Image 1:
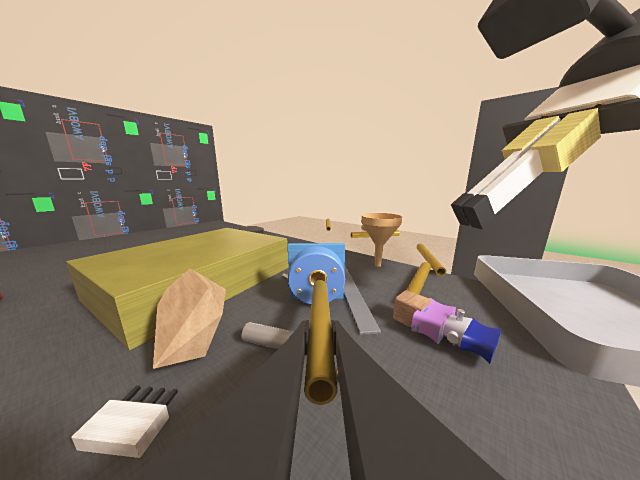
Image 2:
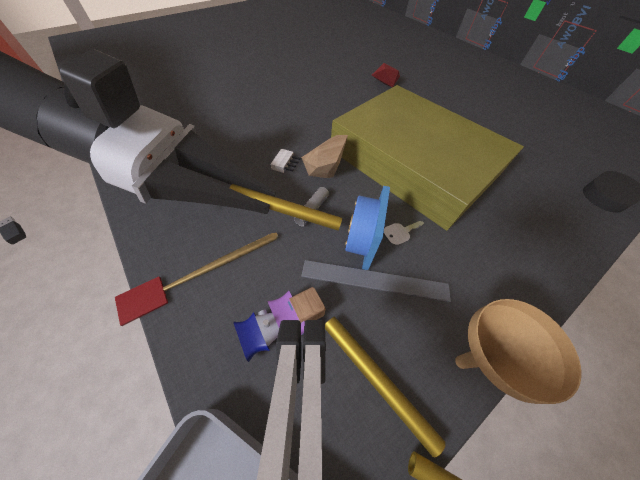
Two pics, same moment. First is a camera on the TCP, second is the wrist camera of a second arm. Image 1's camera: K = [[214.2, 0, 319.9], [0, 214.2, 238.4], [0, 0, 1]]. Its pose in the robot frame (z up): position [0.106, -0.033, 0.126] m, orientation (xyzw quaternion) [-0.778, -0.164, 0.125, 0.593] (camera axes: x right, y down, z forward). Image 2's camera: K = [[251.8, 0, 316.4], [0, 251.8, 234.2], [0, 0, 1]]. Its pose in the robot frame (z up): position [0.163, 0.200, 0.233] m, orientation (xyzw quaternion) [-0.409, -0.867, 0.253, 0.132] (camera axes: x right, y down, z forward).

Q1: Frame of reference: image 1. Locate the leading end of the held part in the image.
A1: [319, 287]

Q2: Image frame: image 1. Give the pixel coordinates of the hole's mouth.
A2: [317, 279]

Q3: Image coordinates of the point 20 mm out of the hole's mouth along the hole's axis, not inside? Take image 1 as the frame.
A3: [317, 289]

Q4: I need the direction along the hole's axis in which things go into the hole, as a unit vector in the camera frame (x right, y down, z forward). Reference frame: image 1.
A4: [-0.01, -0.27, 0.96]

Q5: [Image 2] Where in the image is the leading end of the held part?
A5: [340, 224]

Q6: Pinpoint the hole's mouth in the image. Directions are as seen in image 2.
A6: [350, 222]

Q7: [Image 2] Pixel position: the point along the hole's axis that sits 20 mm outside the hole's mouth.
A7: [330, 218]

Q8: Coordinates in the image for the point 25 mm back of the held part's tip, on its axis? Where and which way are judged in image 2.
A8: [316, 216]

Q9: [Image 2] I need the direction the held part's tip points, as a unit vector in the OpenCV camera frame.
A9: [0.95, 0.30, -0.02]

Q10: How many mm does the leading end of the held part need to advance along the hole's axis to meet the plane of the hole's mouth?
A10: 9 mm

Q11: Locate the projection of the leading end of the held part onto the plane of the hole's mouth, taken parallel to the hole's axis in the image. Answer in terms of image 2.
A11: [349, 226]

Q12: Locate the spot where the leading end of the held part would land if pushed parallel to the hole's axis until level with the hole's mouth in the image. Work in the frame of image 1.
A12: [319, 282]

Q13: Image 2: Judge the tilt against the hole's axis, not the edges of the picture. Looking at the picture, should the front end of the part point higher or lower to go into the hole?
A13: higher

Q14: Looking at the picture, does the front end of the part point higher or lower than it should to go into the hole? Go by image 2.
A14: lower

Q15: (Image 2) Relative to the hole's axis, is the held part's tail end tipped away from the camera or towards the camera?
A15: towards

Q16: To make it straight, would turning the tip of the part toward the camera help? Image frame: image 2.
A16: Yes

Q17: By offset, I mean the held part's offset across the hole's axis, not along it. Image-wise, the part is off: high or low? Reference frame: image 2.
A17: Low

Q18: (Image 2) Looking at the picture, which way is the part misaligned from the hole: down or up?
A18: Down

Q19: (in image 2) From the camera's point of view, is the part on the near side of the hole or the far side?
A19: The far side.

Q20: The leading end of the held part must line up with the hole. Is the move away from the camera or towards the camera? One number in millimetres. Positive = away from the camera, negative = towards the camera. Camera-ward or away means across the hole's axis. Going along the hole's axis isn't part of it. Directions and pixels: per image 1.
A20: -4

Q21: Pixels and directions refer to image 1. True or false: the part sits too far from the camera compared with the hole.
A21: True
